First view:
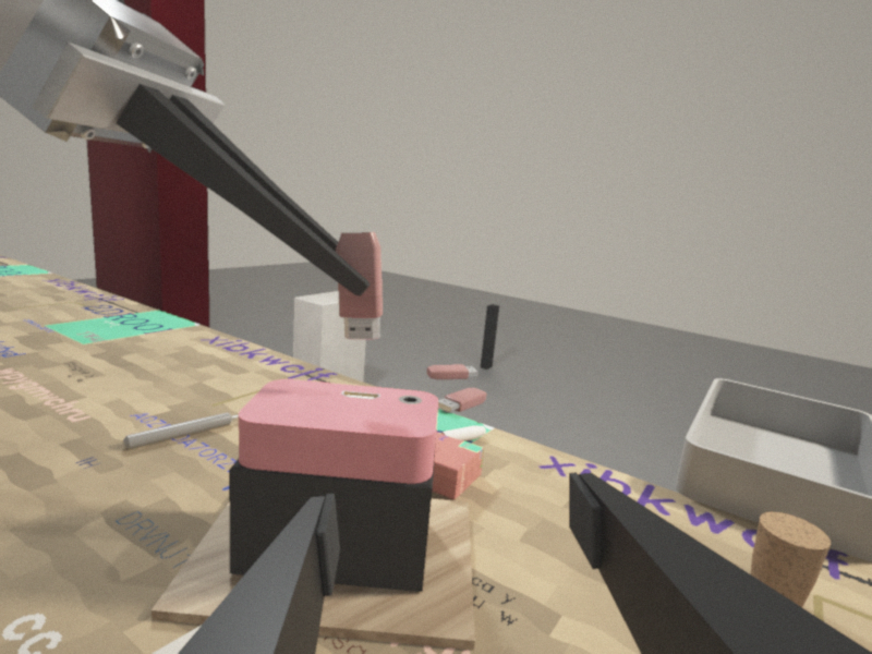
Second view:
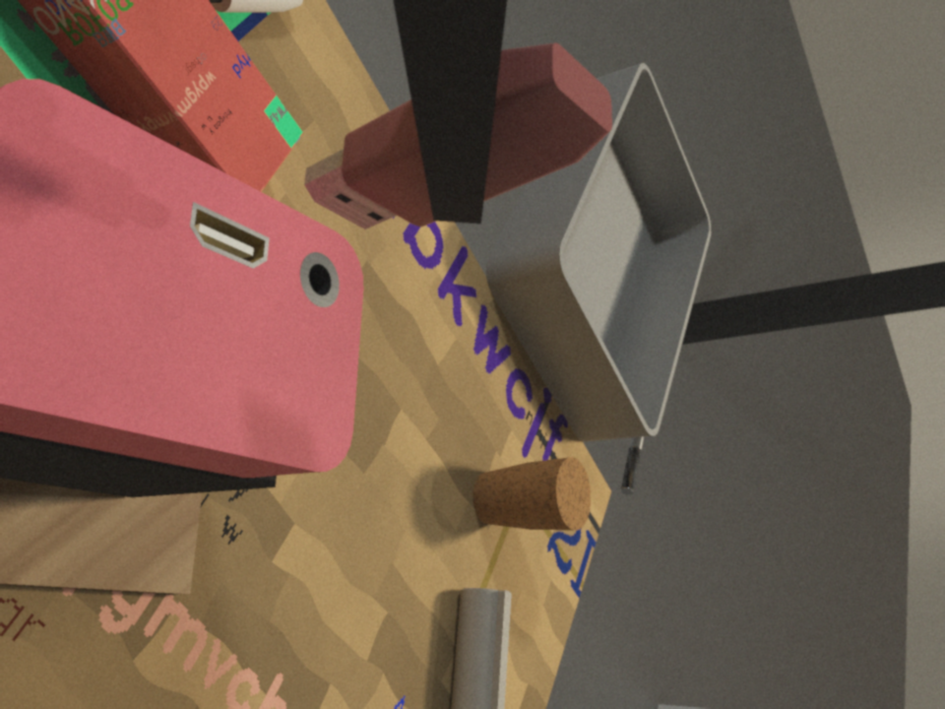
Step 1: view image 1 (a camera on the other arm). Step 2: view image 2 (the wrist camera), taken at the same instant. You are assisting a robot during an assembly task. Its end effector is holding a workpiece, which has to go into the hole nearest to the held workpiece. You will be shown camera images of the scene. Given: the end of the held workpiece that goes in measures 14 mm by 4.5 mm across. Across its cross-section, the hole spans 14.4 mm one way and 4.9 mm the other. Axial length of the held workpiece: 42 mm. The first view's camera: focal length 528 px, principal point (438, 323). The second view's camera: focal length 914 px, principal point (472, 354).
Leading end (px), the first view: (362, 338)
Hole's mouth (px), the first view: (360, 395)
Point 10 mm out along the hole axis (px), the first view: (361, 372)
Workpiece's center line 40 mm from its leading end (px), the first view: (358, 238)
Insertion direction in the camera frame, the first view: [-0.09, 0.97, 0.24]
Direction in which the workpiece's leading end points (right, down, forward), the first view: [0.01, 0.99, 0.17]
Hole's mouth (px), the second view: (230, 239)
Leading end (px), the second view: (340, 203)
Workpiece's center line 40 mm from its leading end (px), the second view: (568, 95)
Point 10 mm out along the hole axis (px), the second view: (274, 226)
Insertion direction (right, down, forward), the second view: [-0.82, 0.13, 0.55]
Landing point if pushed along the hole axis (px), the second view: (226, 237)
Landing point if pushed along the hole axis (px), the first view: (358, 394)
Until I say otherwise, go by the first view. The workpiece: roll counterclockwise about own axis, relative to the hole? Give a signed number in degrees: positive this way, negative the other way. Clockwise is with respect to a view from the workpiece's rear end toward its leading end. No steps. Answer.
-4
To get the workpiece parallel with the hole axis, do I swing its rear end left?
No
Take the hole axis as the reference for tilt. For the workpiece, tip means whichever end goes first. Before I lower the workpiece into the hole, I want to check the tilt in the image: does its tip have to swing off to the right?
No
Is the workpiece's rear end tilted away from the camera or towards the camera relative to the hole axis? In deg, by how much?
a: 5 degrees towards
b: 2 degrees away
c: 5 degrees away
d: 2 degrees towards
c
